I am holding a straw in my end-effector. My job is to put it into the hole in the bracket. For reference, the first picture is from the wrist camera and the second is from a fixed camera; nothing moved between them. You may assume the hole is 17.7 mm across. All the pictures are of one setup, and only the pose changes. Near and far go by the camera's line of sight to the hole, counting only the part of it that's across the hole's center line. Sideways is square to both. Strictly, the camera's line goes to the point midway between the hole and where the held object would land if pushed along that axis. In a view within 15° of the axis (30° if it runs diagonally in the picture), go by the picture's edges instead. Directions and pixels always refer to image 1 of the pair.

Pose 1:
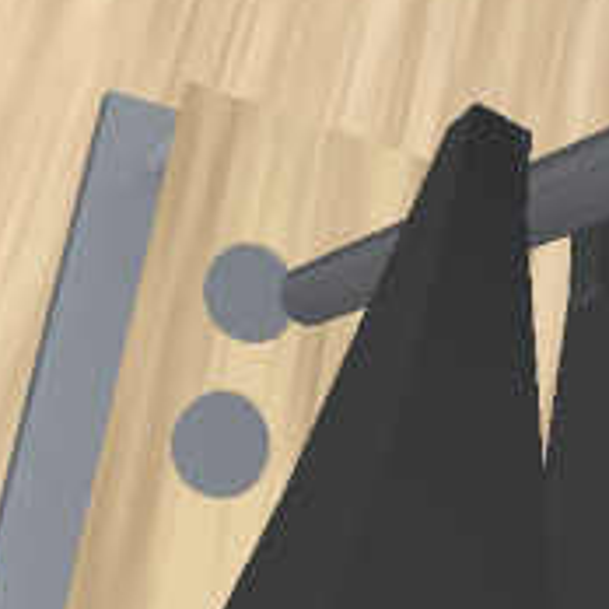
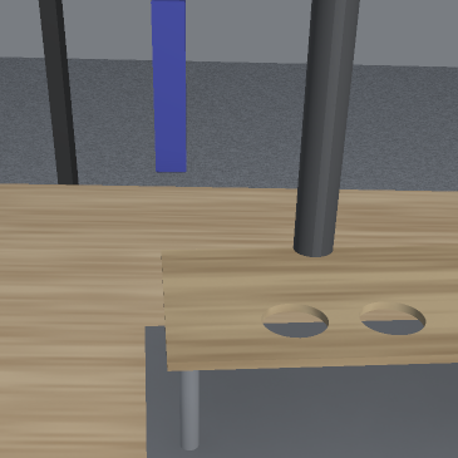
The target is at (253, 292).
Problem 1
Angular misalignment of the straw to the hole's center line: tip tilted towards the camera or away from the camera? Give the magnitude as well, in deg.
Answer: 0°
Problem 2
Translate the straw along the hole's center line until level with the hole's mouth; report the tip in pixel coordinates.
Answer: (262, 313)

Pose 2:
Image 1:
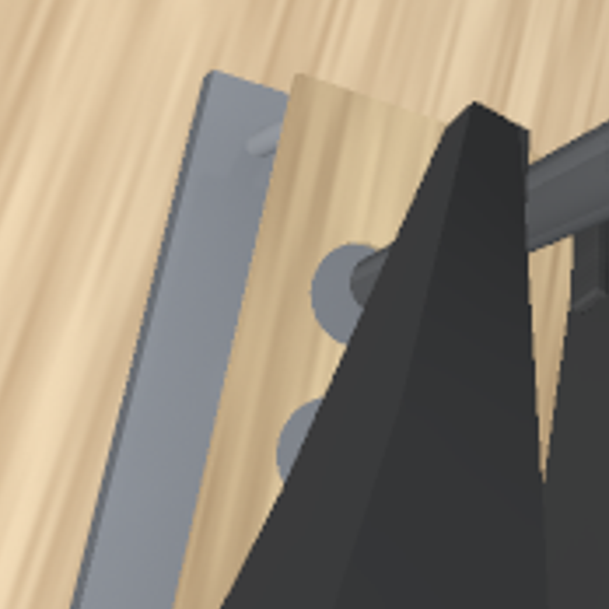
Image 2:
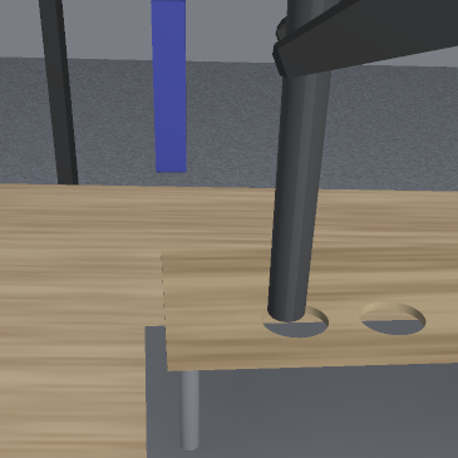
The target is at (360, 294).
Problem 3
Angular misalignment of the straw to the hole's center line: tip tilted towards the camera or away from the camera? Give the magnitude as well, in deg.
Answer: Away, 7°
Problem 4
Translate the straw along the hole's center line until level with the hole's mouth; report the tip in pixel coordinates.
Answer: (374, 284)

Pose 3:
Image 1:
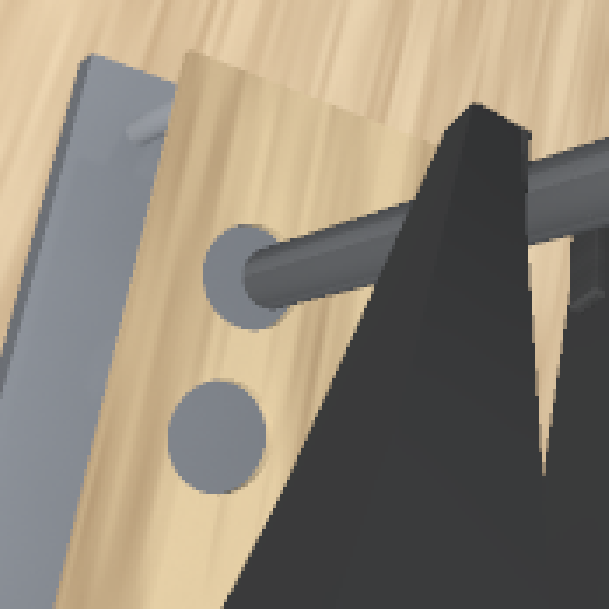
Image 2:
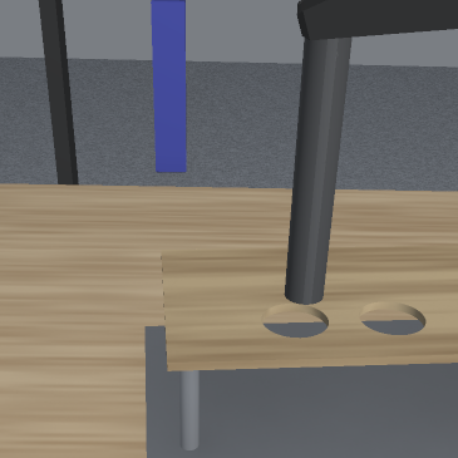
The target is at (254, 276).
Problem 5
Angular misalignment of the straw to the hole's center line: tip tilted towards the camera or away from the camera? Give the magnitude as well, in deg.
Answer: 0°
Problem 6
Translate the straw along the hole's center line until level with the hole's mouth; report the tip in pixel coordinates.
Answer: (248, 284)

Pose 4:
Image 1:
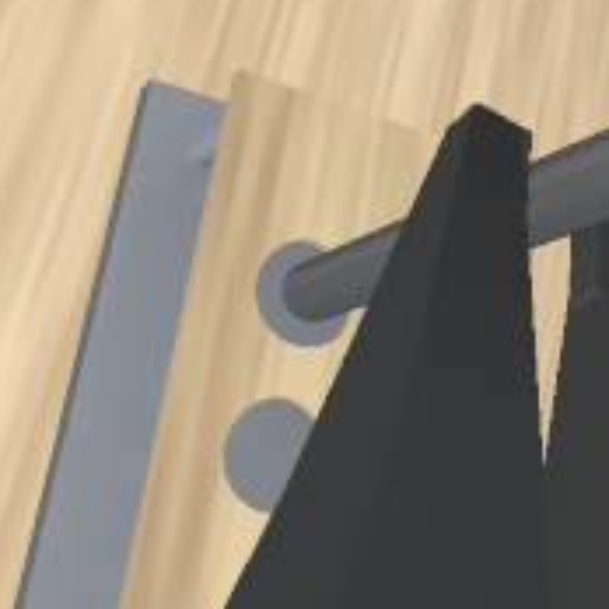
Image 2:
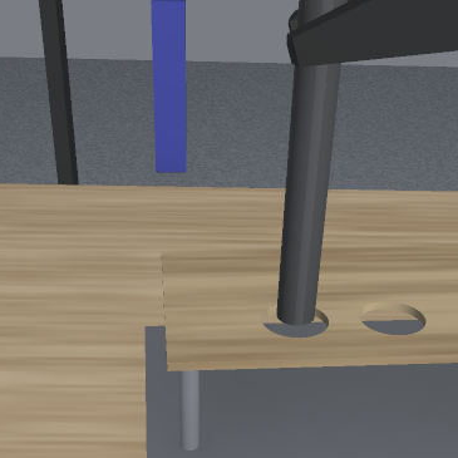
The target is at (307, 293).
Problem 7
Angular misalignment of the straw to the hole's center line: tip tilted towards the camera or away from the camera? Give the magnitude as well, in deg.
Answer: 0°
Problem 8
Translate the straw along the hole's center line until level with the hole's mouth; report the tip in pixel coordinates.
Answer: (307, 293)

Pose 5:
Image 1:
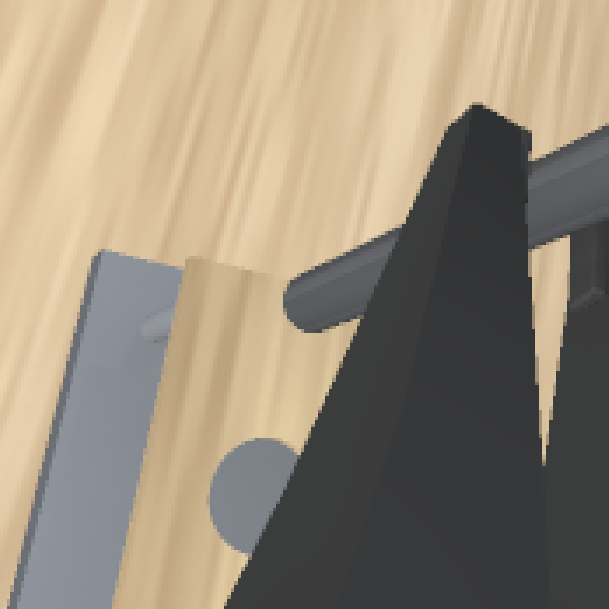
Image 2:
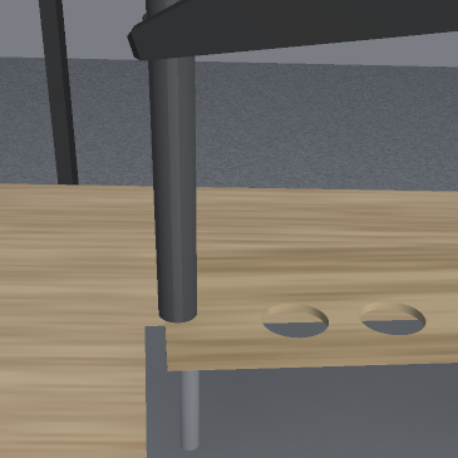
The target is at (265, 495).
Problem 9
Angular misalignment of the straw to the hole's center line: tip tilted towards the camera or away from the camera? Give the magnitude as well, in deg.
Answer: 0°
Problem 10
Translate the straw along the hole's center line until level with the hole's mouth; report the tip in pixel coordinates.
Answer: (306, 304)

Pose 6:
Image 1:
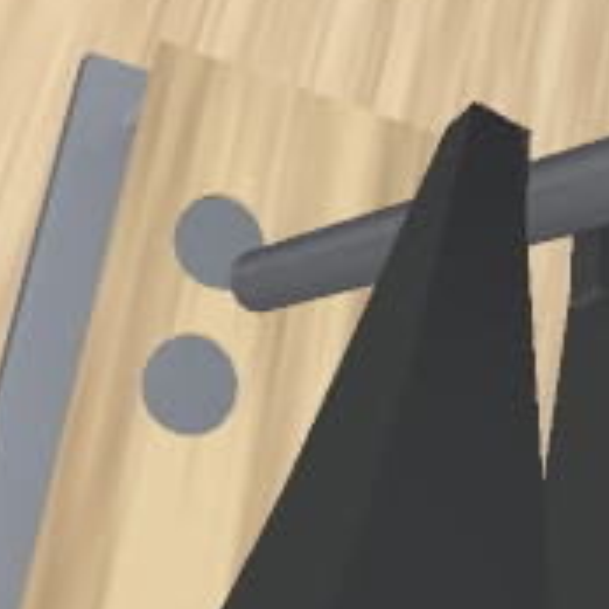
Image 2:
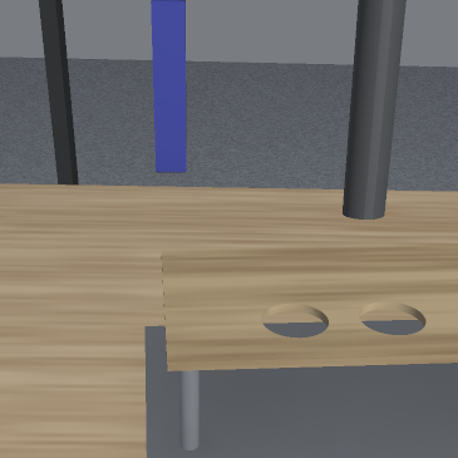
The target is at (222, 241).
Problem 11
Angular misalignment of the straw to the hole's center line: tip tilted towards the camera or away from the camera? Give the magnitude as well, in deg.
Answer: Towards, 6°
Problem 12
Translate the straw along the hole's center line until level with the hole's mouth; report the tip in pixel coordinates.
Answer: (191, 310)
